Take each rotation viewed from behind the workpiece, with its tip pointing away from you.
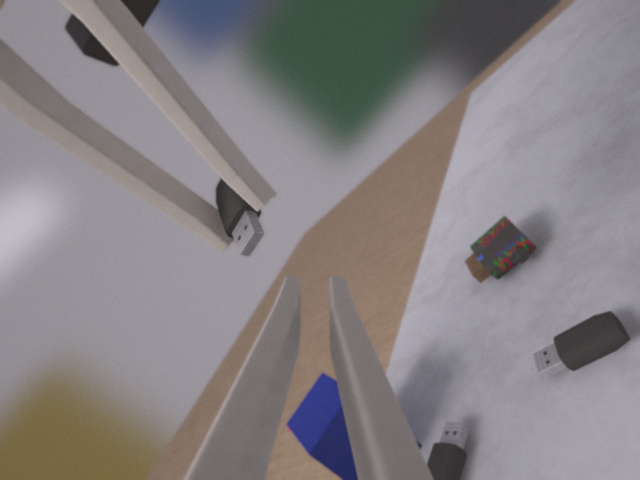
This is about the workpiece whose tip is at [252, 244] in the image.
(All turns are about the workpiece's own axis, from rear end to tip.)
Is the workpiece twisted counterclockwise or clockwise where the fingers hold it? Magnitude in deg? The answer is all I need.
10° clockwise

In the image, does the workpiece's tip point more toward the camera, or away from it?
toward

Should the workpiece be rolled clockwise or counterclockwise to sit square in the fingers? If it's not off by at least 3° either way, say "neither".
counterclockwise
